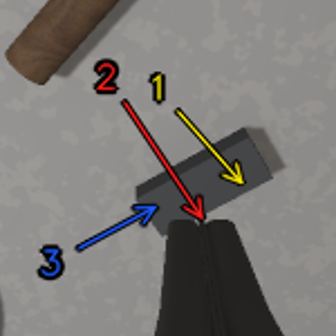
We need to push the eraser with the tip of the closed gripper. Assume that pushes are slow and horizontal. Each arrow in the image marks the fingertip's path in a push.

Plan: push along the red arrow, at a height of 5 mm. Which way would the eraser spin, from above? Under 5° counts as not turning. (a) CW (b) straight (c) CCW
c
